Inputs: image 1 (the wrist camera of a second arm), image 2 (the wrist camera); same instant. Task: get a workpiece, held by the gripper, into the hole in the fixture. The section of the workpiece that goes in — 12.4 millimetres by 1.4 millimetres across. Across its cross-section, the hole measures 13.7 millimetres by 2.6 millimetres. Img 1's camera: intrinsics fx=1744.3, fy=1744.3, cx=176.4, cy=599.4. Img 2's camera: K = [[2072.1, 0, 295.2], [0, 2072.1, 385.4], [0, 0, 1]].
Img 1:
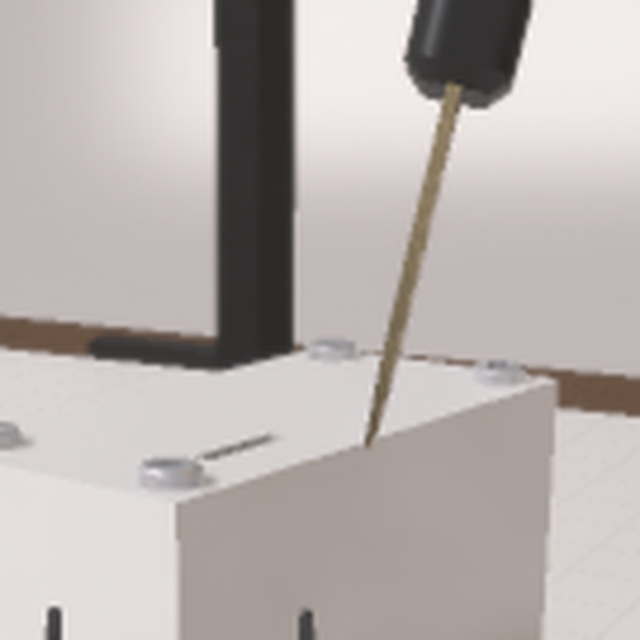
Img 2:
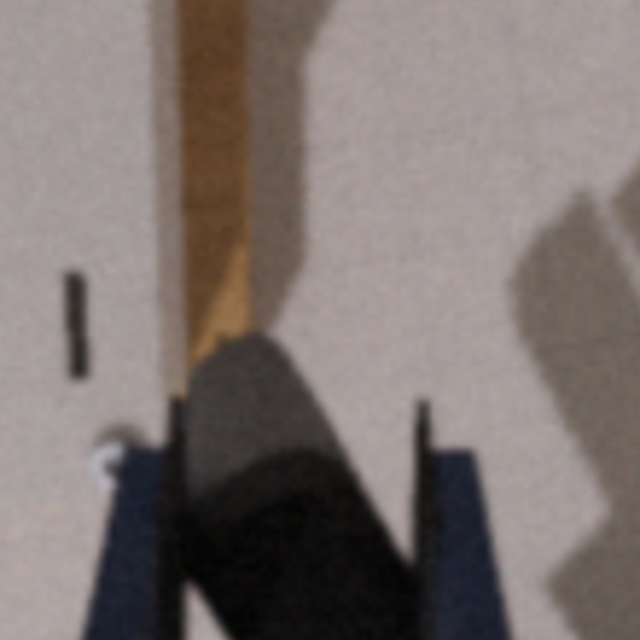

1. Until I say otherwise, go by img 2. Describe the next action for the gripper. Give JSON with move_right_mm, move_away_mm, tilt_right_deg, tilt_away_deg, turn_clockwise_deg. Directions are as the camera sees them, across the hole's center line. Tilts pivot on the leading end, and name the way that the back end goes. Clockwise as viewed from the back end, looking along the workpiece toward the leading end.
{"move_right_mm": -20.2, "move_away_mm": 0.1, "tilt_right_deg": 0, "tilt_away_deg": 17, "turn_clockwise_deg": 31}
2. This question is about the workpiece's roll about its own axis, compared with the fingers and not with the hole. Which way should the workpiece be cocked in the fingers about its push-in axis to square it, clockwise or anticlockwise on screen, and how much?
clockwise, 32°
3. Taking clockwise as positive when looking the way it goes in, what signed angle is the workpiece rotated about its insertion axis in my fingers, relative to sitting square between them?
-32°
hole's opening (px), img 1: [242, 446]
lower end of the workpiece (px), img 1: [369, 447]
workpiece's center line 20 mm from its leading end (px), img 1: [416, 251]
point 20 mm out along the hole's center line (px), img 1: [242, 264]
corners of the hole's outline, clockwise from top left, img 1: [193, 456], [270, 433], [288, 436], [211, 460]
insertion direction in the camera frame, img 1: [0.01, 0.95, 0.32]
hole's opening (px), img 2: [76, 327]
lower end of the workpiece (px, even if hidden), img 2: [247, 372]
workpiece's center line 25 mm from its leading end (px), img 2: [253, 395]
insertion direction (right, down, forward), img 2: [0.01, -0.38, 0.93]
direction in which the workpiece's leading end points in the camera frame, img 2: [-0.05, -0.10, 0.99]
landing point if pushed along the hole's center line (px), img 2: [248, 360]
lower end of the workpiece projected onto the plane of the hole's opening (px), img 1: [368, 482]
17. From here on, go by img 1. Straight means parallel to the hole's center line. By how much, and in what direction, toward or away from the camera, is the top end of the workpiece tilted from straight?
11° away from the camera
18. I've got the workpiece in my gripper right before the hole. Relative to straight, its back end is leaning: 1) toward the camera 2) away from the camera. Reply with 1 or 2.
2
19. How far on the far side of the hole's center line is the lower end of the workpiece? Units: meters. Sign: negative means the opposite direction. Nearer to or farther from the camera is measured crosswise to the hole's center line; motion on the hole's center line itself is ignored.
-0.0151
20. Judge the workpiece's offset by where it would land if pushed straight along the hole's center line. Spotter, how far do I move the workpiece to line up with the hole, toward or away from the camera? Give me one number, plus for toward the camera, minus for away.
-15.1 mm
